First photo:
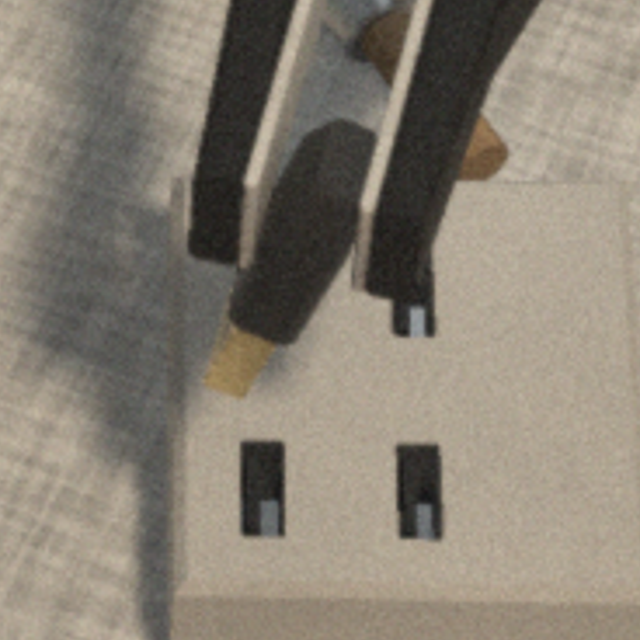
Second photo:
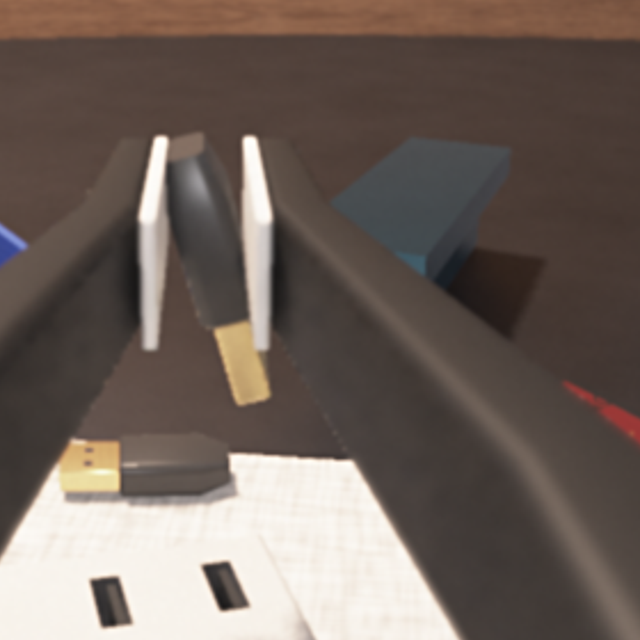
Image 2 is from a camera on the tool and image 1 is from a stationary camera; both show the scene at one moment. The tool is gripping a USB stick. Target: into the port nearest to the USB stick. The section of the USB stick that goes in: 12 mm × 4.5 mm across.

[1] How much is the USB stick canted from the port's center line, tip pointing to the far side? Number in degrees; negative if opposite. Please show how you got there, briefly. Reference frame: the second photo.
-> If it were straight, the USB stick would be seen about 64° from end-on
It's seen about 61° from end-on
Its back end leans 64 - 61 = 3° to the near side, so its tip points to the far side
So: +3
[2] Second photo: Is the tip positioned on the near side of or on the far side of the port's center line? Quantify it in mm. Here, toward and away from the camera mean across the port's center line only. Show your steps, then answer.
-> The second photo: tip at (252, 379), port at (224, 585)
The first photo: tip at (235, 348), port at (262, 488)
Let g be the gap along the axis, d the offset away from the second photo's camera, and s the offset to the right in the second photo
s ≈ 3.4 mm
In the second photo it looks 27.8 mm out along the axis: 0.79 g + 0.61 d - 0.01 s = 27.8
In the first photo it looks 13.8 mm out along the axis: 0.55 g - 0.82 d + 0.15 s = 13.8
Solving: g = 31.5 mm, d = 4.9 mm
So: Far side, 4.9 mm
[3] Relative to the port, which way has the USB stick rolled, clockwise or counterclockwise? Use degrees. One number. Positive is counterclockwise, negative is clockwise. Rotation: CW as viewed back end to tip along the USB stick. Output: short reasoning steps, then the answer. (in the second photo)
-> Across its tip, its midline runs from (236, 383) to (268, 375)
Matched to the port, that would run from (236, 384) to (267, 373)
So it's rolled about 14° clockwise
So: -14
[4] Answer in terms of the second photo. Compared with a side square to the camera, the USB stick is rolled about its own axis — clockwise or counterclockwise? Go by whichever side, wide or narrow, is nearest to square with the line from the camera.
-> Clockwise
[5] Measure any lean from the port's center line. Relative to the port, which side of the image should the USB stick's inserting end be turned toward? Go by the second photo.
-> Left
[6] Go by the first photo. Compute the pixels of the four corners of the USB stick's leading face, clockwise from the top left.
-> (227, 296), (268, 311), (242, 402), (201, 386)
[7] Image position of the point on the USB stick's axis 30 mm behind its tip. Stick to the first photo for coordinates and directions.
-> (333, 182)
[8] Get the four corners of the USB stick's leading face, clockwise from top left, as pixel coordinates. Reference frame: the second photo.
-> (234, 361), (265, 354), (271, 397), (237, 405)
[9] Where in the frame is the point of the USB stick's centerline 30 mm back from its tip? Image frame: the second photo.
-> (192, 175)
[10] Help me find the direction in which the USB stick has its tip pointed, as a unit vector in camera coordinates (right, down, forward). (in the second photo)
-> [0.26, 0.91, 0.31]
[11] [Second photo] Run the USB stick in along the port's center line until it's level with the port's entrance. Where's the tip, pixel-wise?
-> (248, 566)
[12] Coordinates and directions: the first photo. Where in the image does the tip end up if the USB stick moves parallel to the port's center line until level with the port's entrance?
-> (220, 516)
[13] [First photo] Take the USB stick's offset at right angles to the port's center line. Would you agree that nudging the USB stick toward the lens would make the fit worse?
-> Yes
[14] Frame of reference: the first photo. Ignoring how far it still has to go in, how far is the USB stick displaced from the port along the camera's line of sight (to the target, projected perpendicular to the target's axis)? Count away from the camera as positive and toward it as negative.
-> -4.0 mm
